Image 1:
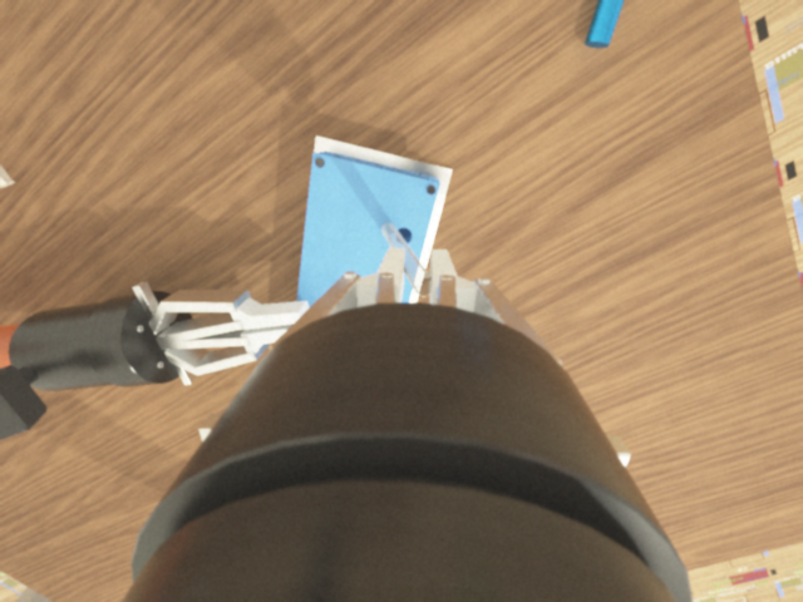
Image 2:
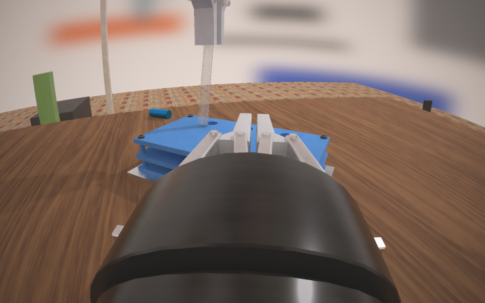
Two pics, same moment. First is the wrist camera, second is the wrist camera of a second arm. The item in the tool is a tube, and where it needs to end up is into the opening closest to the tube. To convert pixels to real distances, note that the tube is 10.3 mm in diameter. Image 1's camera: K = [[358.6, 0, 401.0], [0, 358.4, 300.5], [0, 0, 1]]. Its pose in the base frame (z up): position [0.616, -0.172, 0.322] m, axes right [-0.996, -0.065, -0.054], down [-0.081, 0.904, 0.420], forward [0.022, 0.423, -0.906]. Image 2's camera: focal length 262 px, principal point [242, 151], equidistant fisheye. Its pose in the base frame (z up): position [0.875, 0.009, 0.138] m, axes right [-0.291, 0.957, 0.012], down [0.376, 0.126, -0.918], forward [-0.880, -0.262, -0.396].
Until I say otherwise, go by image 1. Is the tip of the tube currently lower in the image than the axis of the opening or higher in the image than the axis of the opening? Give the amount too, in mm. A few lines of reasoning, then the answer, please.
Tip at [388, 229], opening at [403, 236]
Gap along the axis ≈ 1.3 mm
Pushed straight in, it lands at [388, 228]
Its miss has a component of 7.2 px up in the image
Scale that way ≈ 1.3 px/mm
Offset = 7.2 / 1.3 = 5.5 mm
=> Higher, 5.5 mm
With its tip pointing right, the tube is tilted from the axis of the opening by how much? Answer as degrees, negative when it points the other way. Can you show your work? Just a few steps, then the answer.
Tip at [388, 229]
50 mm back along its center line: [400, 248]
If it were straight, that would be at [381, 248]
The difference has a component of 18.9 px right
At about 1.59 px/mm, that's 18.9 / 1.59 = 11.9 mm
Its back end leans asin(11.9 / 50) = 14° that way, so its tip points left
=> -14
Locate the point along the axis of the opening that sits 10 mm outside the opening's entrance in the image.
[403, 239]
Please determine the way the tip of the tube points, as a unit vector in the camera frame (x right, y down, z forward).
[-0.18, -0.42, 0.89]
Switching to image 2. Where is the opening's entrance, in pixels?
[211, 123]
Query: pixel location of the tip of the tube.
[203, 124]
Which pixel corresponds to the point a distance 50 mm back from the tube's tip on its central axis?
[206, 77]
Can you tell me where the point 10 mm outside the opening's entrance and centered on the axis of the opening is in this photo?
[211, 114]
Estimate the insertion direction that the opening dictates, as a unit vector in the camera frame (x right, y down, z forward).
[-0.01, 0.92, 0.40]
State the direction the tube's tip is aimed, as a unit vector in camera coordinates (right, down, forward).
[-0.07, 0.98, 0.17]
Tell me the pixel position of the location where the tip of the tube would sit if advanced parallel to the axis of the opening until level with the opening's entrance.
[203, 125]
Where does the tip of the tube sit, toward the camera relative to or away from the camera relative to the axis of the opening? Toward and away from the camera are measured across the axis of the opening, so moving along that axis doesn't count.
Toward
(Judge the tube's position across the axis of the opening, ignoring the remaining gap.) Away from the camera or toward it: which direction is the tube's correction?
Away from the camera.
